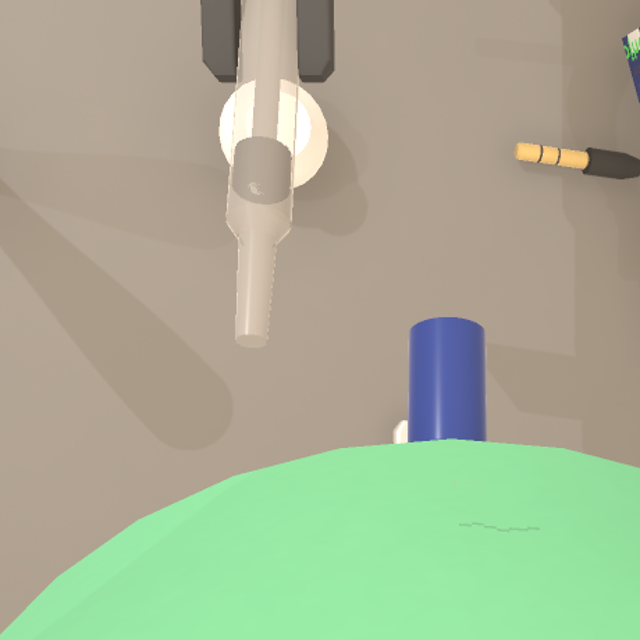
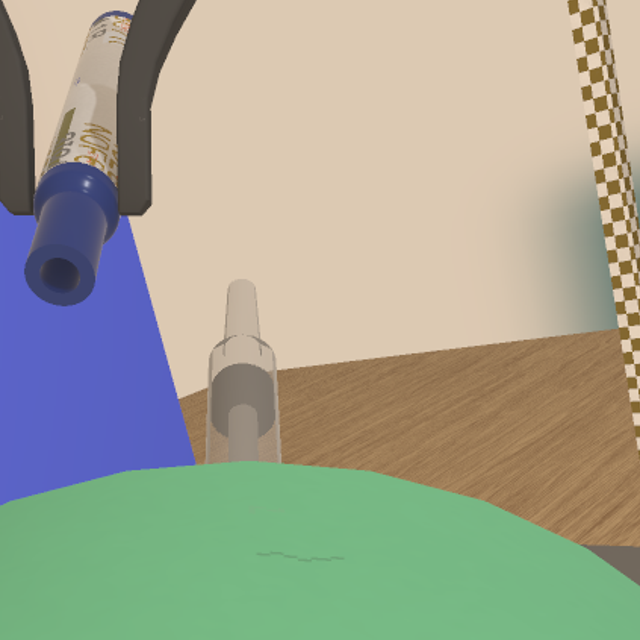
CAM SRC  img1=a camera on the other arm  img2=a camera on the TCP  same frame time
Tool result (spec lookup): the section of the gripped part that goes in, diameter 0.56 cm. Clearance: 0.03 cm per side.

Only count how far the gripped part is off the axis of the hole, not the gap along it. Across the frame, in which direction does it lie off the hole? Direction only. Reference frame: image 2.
right
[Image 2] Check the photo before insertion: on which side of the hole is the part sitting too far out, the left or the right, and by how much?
The right, 28 mm
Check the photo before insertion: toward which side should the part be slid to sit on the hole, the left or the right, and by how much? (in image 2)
The left, 28 mm
